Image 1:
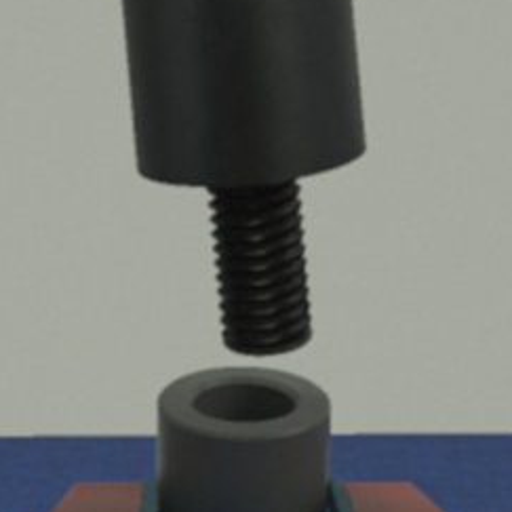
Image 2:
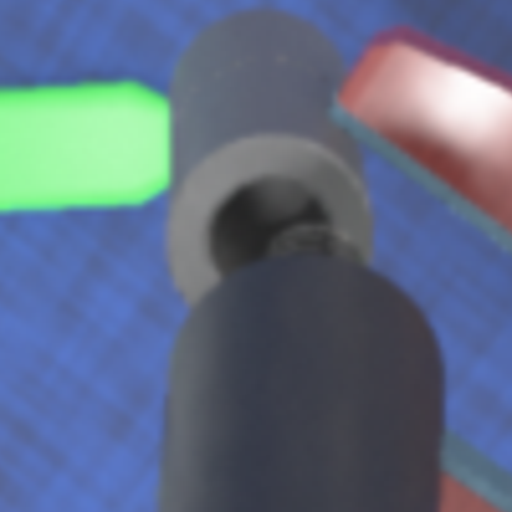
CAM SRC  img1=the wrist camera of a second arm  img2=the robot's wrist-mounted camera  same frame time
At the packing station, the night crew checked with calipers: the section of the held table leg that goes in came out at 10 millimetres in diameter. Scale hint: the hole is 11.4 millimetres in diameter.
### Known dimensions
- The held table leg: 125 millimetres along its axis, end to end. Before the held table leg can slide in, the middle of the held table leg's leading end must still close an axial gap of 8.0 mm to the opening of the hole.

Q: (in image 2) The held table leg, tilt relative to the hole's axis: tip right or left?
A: Right

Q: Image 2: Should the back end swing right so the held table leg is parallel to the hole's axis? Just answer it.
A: Yes

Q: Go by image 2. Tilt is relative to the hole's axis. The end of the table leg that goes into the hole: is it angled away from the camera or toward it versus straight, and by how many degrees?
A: Toward the camera, 4°

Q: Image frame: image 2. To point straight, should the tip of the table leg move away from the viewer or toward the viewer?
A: away

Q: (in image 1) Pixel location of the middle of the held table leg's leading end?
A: (267, 340)

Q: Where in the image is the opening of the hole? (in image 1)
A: (243, 398)

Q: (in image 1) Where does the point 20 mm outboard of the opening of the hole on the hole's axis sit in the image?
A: (246, 225)

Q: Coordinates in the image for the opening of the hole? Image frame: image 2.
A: (270, 244)

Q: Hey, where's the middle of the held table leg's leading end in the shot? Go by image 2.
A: (312, 273)

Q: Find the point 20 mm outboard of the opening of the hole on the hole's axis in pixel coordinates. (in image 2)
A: (277, 333)

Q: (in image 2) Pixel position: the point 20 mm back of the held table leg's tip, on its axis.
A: (306, 386)

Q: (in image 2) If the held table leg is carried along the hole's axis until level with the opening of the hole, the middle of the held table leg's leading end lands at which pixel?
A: (309, 239)

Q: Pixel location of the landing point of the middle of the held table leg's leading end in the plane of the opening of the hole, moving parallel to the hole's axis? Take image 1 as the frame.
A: (266, 408)
